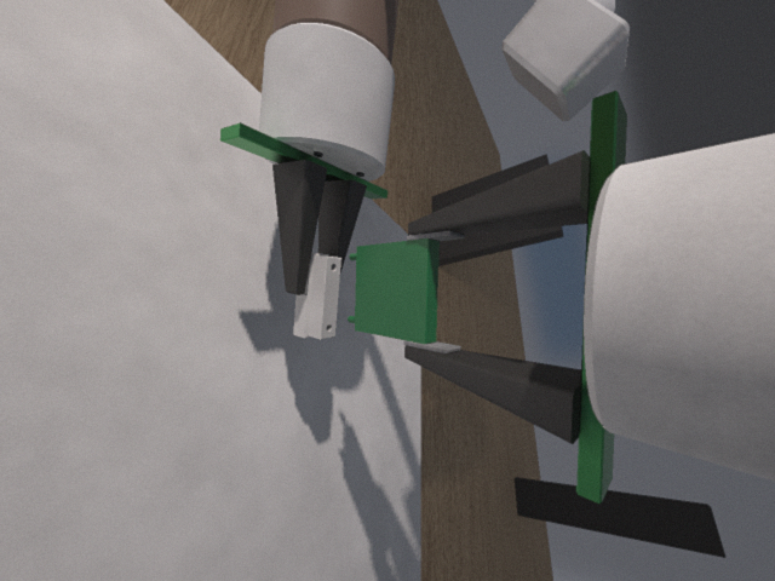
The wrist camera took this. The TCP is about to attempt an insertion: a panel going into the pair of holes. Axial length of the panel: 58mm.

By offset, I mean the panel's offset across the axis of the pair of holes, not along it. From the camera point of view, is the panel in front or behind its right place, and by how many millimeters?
Behind, 3.6 mm

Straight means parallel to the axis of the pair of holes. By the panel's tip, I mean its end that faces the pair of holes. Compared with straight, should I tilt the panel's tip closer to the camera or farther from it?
Closer to the camera.

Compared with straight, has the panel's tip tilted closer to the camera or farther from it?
Farther from the camera.

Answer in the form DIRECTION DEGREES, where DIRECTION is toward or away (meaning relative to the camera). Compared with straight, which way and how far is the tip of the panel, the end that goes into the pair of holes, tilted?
away 11

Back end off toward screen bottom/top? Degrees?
Toward screen top, 3°

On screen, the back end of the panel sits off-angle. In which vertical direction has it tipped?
Up

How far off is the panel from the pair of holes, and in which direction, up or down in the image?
7.3 mm up

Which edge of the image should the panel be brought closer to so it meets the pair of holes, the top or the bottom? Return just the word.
bottom
